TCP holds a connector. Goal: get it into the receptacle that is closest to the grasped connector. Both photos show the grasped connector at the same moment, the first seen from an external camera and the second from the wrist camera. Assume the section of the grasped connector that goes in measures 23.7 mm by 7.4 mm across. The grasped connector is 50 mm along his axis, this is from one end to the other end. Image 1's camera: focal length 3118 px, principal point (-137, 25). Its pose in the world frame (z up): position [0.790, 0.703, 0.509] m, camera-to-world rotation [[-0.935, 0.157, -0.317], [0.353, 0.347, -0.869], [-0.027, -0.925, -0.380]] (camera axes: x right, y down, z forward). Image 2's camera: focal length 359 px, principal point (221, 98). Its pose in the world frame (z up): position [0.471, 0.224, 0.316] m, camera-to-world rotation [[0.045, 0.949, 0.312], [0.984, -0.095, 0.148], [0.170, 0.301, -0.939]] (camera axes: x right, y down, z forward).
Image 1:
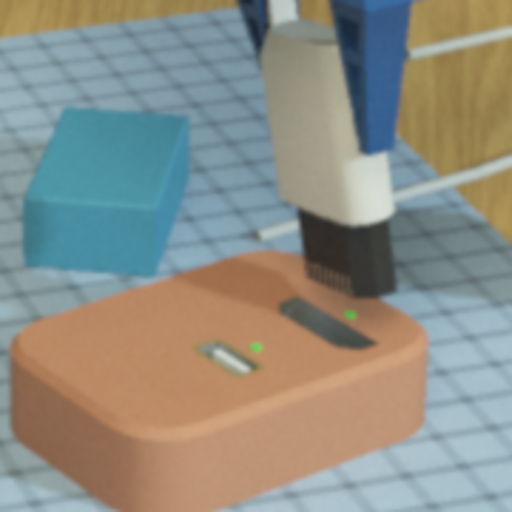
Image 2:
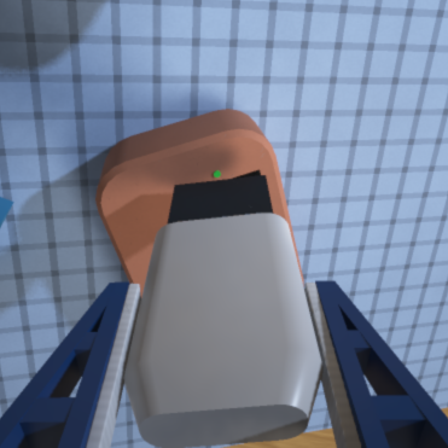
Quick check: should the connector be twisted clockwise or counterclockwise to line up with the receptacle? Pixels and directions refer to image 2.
counterclockwise
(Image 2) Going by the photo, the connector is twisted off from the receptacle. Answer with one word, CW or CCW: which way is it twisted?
CW
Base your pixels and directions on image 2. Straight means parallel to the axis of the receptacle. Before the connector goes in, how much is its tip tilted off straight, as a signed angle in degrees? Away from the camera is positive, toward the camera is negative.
-3°
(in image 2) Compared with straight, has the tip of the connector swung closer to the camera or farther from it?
closer
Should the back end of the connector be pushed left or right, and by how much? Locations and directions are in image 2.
Right, 11°
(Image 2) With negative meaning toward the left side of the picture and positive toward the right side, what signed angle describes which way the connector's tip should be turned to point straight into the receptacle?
-11°
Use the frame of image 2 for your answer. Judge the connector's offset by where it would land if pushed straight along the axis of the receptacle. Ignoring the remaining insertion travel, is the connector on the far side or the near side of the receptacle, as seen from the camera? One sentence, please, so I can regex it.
It is on the near side.
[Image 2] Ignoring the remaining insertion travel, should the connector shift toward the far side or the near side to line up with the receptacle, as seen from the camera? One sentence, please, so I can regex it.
It should shift toward the far side.
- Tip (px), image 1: (346, 283)
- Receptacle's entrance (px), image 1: (322, 324)
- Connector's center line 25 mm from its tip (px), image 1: (329, 159)
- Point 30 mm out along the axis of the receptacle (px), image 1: (327, 182)
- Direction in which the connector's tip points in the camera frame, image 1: [0.16, 0.95, 0.25]
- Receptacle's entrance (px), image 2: (222, 193)
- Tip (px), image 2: (221, 190)
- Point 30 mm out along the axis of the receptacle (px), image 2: (247, 272)
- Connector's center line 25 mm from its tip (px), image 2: (222, 270)
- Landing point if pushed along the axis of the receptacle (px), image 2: (217, 177)
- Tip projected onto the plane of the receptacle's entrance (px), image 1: (344, 316)
